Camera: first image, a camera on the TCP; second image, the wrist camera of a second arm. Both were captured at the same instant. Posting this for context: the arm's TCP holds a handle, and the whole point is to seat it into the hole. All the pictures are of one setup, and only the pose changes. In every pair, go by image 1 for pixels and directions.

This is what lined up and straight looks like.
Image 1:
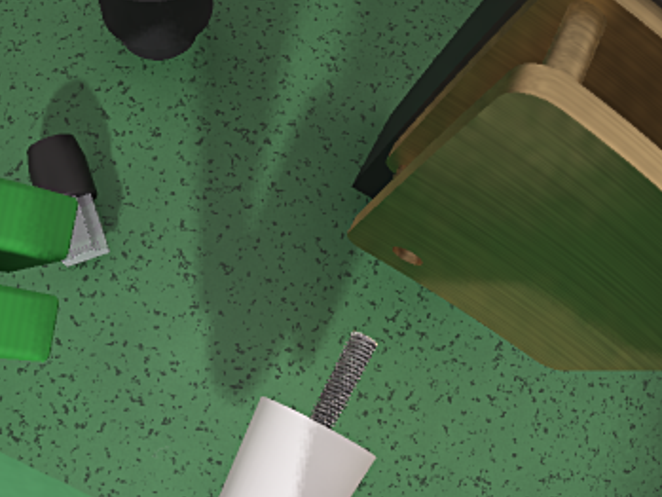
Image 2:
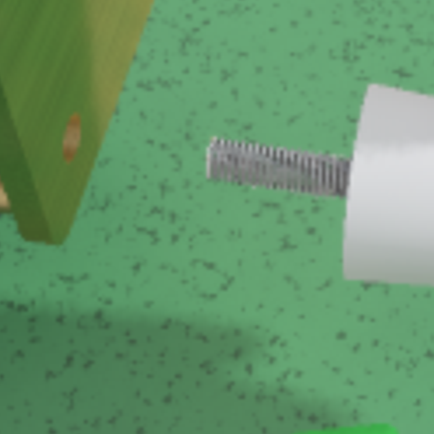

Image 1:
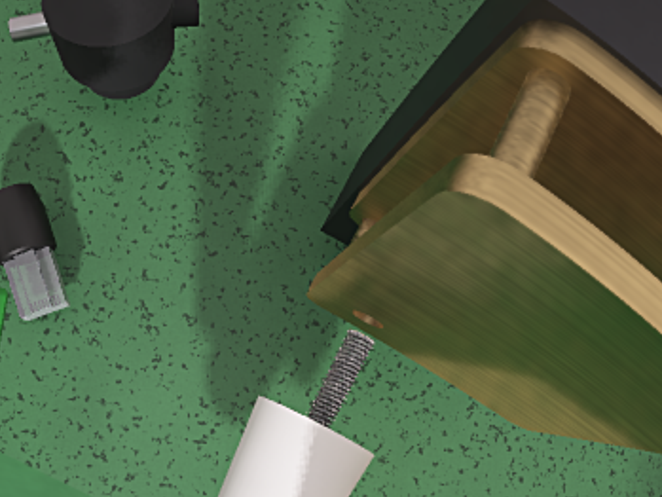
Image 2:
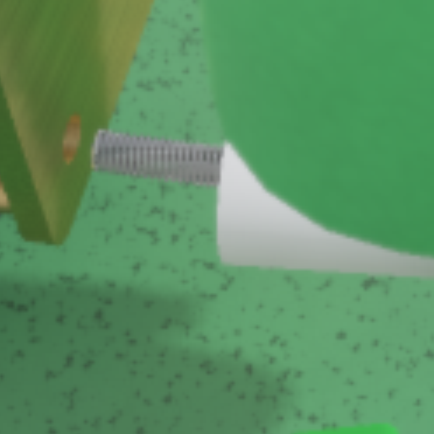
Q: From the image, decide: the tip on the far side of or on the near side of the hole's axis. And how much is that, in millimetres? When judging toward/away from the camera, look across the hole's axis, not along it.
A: 4.0 mm to the far side

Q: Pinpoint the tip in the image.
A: [361, 336]

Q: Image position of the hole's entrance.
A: [367, 319]

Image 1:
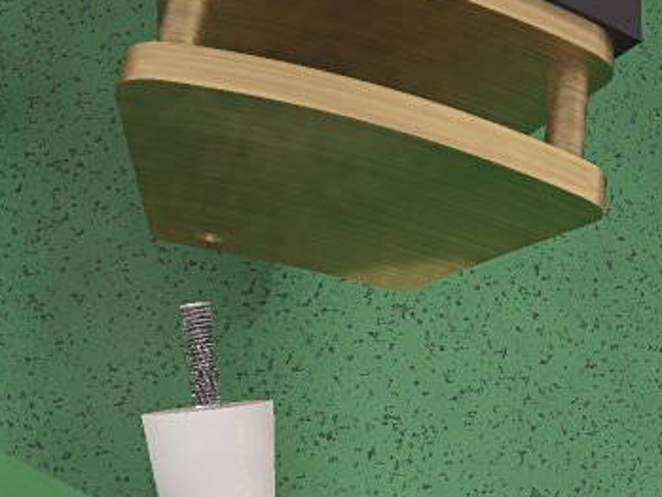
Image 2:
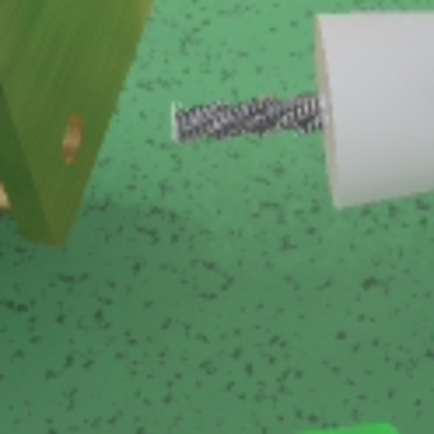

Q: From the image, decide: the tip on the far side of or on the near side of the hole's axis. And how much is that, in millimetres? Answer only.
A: 6.0 mm to the near side

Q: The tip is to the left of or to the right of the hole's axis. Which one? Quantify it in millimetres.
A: 0.1 mm right

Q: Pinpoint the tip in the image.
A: [195, 304]

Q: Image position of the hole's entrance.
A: [207, 237]

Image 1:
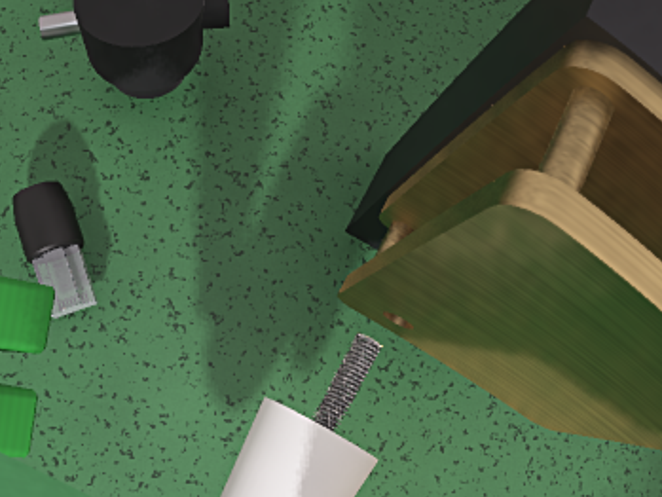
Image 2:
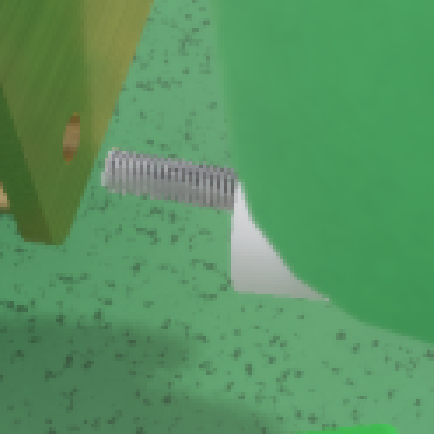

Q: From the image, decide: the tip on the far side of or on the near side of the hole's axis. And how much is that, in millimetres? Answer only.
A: 1.0 mm to the far side

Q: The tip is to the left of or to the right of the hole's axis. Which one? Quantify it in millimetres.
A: 3.2 mm left

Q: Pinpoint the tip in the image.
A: [369, 340]

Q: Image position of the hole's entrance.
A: [398, 320]

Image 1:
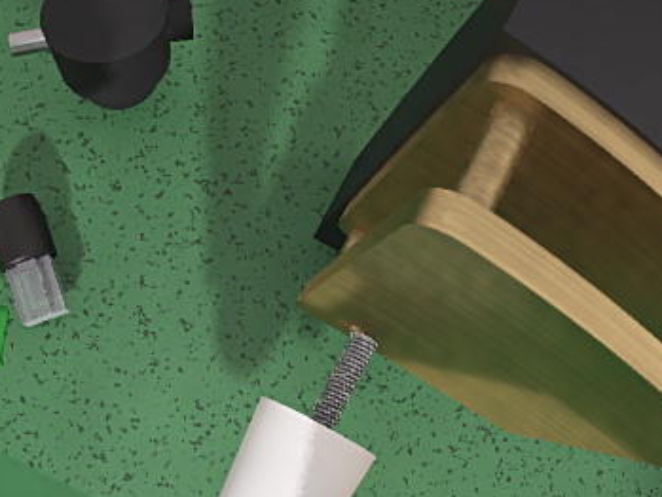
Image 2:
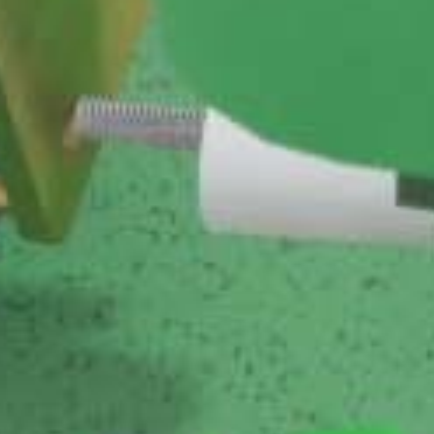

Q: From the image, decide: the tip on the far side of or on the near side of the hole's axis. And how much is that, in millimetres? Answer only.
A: 1.3 mm to the near side

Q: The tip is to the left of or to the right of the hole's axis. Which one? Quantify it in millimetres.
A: 2.8 mm right

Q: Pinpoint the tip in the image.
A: [365, 338]

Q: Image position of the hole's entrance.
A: [354, 328]

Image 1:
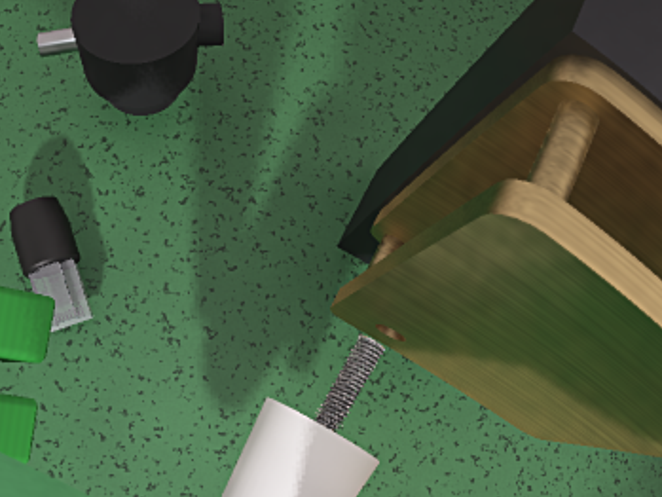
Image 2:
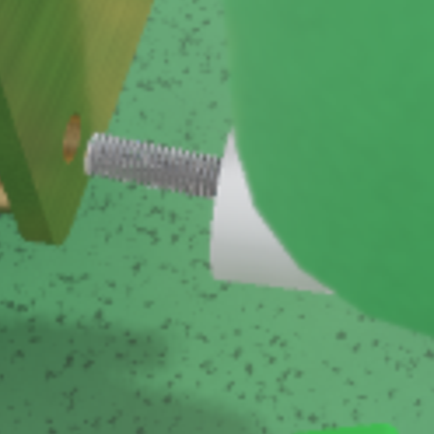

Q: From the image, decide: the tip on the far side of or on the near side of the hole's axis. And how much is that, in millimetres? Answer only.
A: 1.2 mm to the near side

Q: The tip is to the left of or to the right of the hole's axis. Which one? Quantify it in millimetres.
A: 2.3 mm left

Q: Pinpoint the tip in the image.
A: [372, 342]

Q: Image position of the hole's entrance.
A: [390, 332]
